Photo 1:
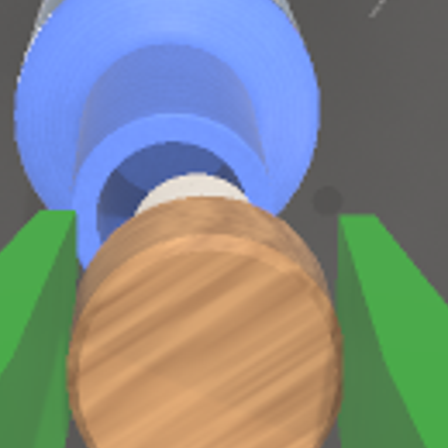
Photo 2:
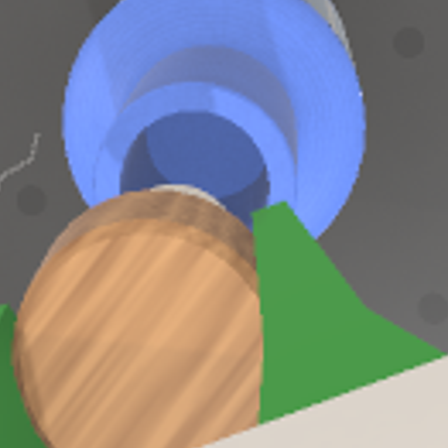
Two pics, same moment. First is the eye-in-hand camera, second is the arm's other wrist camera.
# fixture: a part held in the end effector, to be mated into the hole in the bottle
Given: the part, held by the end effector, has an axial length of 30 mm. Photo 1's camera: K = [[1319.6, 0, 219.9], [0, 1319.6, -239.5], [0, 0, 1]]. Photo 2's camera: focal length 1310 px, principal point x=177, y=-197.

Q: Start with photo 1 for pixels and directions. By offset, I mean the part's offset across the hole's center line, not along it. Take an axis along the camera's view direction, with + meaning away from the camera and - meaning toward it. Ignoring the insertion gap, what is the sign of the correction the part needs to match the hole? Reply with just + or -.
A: +

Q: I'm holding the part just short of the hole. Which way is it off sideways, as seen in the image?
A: Right.

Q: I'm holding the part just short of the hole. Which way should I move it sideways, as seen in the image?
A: Left.
